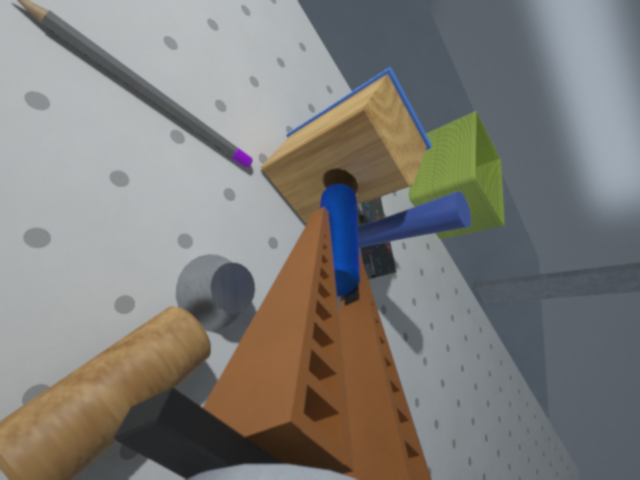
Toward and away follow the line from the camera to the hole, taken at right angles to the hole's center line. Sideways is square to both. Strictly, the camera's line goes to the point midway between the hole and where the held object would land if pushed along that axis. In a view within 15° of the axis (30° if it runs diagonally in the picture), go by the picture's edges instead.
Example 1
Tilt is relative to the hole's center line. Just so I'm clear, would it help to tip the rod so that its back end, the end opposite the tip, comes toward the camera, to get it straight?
No

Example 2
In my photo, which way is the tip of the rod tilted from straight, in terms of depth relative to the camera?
Away from the camera

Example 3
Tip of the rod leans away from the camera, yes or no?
Yes

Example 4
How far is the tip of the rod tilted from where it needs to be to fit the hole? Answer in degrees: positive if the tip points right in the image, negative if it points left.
-14.8°

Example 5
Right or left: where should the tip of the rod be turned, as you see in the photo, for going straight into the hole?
right

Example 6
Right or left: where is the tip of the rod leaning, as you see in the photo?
left

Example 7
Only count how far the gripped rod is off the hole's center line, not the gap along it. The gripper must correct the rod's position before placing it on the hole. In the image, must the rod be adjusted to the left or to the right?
To the left

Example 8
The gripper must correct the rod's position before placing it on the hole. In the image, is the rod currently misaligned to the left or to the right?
To the right

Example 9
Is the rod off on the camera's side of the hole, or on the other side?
the other side
